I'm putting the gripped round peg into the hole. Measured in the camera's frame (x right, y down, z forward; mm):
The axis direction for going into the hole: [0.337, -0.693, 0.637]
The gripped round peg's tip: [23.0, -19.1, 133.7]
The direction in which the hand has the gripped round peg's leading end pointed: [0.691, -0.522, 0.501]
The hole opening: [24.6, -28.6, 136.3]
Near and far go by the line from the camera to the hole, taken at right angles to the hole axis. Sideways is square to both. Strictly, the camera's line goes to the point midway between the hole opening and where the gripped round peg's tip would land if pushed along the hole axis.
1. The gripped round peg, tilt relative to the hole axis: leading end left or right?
Right
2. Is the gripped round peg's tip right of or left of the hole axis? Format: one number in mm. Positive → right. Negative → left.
2.2
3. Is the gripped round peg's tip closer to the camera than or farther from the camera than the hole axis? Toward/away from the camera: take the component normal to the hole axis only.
Farther
